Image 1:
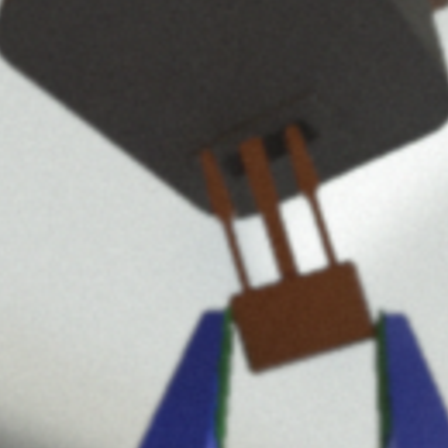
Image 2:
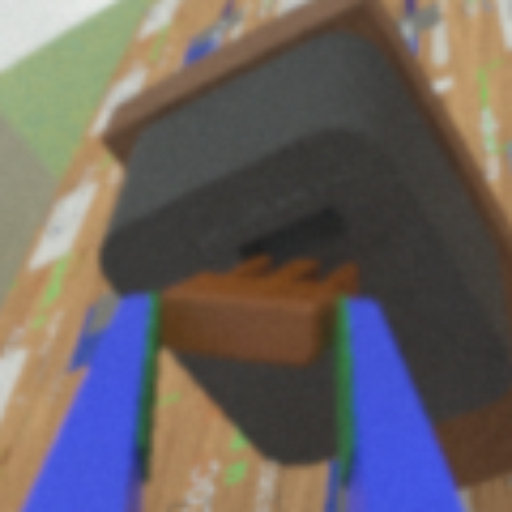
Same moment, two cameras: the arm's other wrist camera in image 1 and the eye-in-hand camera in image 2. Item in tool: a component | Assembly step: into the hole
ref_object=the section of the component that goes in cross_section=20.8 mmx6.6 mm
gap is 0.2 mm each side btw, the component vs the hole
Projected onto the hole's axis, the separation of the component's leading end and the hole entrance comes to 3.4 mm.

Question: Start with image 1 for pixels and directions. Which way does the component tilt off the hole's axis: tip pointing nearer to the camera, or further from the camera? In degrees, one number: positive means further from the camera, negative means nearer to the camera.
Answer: -27

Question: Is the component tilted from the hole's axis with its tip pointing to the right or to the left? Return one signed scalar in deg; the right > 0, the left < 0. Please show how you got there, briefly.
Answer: Tip at (249, 143)
30 mm back along its center line: (295, 293)
If it were straight, that would be at (255, 272)
The difference has a component of 39.7 px to the right
At about 5.66 px/mm, that's 39.7 / 5.66 = 7.0 mm
Its tail end leans asin(7.0 / 30) = 13° that way, so its tip points to the left
=> -13

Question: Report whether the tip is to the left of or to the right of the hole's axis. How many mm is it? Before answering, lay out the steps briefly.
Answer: Tip at (249, 143), hole at (267, 149)
Gap along the axis ≈ 3.4 mm
Pushed straight in, it lands at (248, 131)
Its miss has a component of 17.9 px to the left
Scale that way ≈ 5.12 px/mm
Offset = 17.9 / 5.12 = 3.5 mm
=> left, 3.5 mm

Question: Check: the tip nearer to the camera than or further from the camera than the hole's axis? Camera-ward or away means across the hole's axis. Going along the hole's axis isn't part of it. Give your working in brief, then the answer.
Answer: Image 1: tip at (249, 143), hole at (267, 149)
Image 2: tip at (308, 277), hole at (292, 240)
Let g be the gap along the axis, d the offset away from image 1's camera, and s the offset to the right in image 1
s ≈ -3.5 mm
In image 1 it looks -1.4 mm out along the axis: 0.73 g + 0.68 d + 0.01 s = -1.4
In image 2 it looks 6.4 mm out along the axis: 0.6 g - 0.8 d + 0.03 s = 6.4
Solving: g = 3.4 mm, d = -5.6 mm
=> nearer

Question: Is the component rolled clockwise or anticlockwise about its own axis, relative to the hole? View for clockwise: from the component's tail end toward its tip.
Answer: clockwise
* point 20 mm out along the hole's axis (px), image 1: (272, 228)
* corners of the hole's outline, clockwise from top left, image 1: (214, 162), (302, 116), (322, 137), (235, 180)
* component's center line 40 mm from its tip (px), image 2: (240, 325)
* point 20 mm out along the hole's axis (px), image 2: (285, 311)
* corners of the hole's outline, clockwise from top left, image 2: (233, 249), (333, 203), (352, 232), (253, 275)
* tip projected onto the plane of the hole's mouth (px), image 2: (309, 265)
